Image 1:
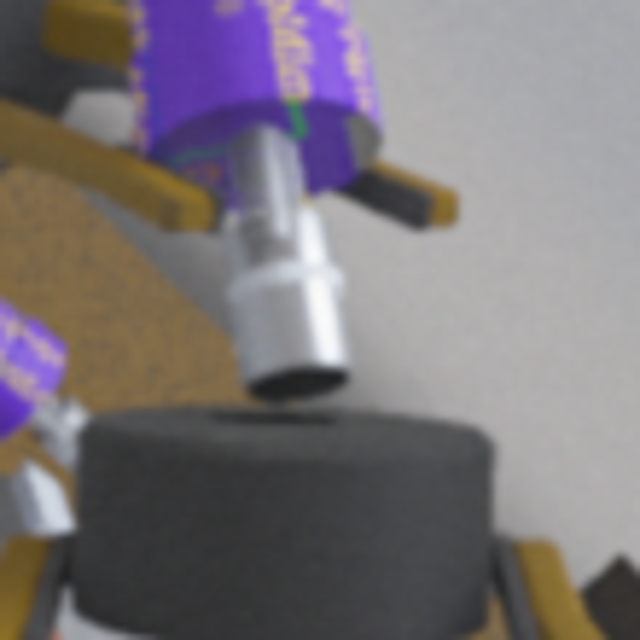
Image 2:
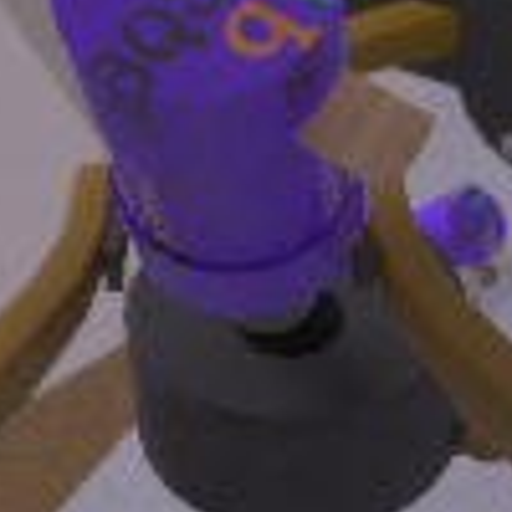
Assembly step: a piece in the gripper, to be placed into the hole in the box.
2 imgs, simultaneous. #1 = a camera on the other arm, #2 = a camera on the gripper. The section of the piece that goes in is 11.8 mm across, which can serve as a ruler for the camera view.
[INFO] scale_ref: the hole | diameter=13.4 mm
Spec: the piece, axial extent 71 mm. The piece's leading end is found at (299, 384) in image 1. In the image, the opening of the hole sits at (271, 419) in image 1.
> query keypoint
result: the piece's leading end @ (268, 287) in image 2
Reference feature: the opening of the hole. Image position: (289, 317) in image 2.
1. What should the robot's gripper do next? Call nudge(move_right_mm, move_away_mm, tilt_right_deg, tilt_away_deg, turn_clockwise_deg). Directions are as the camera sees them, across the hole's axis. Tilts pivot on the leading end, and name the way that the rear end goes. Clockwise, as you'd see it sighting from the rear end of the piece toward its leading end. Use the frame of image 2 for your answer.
nudge(2.3, -1.4, 4, 26, 0)
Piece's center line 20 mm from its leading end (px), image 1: (271, 209)
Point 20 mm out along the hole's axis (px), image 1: (278, 223)
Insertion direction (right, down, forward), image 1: [-0.04, 1.00, 0.02]
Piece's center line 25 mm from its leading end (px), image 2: (247, 201)
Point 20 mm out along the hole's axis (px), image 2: (283, 186)
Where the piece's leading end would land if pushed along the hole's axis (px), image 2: (269, 309)
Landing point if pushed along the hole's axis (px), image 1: (298, 419)

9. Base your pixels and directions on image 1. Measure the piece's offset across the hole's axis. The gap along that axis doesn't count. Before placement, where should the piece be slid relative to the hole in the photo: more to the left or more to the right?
It should be slid more to the left.

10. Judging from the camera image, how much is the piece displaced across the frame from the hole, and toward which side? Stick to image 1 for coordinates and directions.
2.7 mm toward the right
